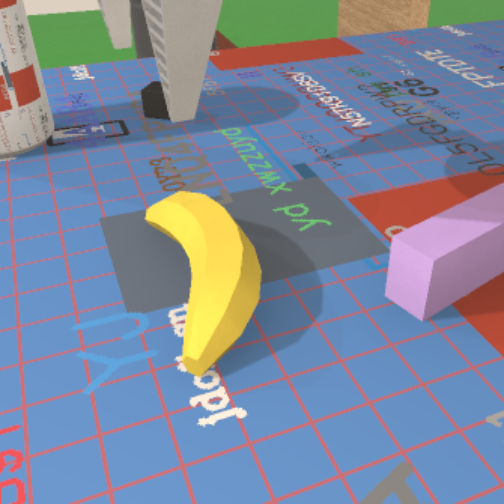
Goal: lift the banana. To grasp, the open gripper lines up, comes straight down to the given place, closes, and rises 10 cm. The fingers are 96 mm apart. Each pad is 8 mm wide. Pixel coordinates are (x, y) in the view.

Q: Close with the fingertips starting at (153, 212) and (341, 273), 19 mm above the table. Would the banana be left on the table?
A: Yes.
